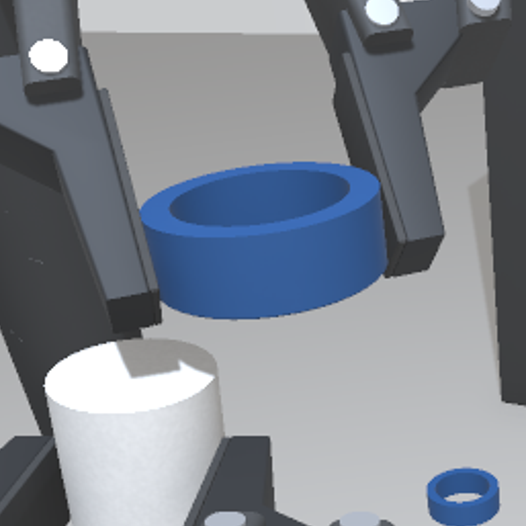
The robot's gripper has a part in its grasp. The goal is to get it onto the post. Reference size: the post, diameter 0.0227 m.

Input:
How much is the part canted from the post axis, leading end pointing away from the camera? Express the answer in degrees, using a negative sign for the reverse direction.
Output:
-1
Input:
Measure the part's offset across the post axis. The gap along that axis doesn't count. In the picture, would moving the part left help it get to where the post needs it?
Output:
Yes
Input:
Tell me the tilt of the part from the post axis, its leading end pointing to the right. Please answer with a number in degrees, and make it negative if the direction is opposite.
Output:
4
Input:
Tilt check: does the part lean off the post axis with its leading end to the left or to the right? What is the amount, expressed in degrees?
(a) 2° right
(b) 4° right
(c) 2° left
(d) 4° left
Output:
b
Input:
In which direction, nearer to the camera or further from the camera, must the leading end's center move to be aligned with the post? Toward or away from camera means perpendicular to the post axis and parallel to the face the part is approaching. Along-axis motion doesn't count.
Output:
nearer
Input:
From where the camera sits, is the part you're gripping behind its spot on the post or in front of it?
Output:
Behind
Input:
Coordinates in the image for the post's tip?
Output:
[132, 373]
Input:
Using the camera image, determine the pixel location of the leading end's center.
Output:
[272, 273]
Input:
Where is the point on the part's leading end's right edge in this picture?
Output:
[385, 256]
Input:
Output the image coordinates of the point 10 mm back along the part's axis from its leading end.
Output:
[261, 202]
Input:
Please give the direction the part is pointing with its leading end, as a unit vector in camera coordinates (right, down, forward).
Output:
[0.08, 0.86, 0.50]
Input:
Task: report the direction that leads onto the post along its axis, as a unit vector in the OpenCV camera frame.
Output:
[0.00, 0.86, 0.51]
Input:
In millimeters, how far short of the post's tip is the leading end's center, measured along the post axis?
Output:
10.6 mm
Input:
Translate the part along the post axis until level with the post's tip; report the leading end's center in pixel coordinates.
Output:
[278, 344]
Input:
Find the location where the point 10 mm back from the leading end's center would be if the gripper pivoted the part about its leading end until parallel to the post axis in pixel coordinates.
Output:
[267, 202]
